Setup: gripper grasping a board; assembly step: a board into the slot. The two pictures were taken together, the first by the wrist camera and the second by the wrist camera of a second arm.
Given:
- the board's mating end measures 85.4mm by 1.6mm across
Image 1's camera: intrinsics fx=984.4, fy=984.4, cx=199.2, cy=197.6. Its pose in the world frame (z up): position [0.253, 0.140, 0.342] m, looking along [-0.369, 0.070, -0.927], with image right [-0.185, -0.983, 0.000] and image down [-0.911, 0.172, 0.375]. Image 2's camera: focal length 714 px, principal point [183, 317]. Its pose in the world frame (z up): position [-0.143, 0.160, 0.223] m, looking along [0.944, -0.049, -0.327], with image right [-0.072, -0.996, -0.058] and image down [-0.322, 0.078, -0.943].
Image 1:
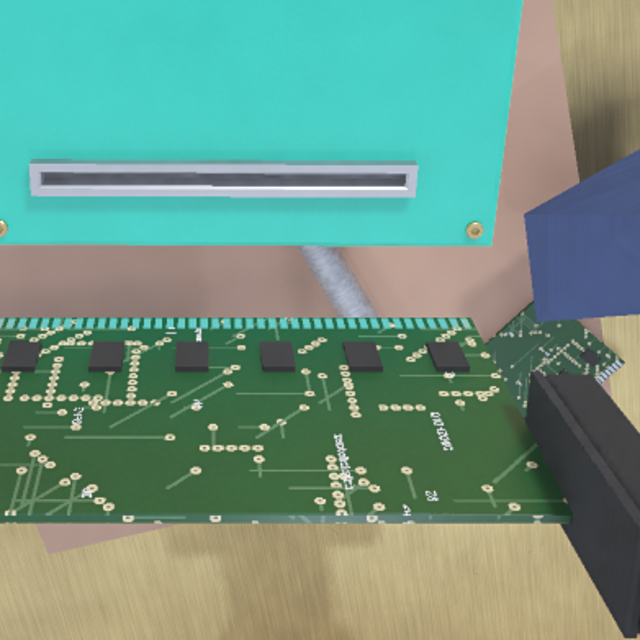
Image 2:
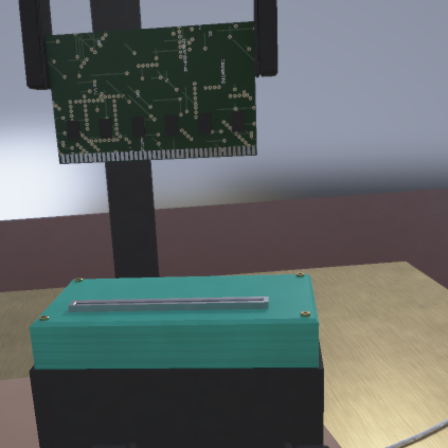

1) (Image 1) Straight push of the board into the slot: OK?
No. Move the board 2.1 mm toward the camera. Then guide it straight in.
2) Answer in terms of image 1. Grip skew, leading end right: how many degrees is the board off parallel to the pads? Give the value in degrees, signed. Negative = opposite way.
0
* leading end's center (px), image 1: [230, 321]
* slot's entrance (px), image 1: [223, 180]
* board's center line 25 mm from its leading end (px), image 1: [235, 400]
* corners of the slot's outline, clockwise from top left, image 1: [42, 173], [404, 175], [403, 187], [43, 186]
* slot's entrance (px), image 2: [167, 301]
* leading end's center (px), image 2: [156, 159]
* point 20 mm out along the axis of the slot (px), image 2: [164, 258]
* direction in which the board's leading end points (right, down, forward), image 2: [0.06, 0.94, 0.33]
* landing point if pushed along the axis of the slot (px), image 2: [166, 302]
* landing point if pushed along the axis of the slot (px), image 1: [222, 188]
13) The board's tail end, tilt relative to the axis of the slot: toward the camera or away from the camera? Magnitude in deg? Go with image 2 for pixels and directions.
0°
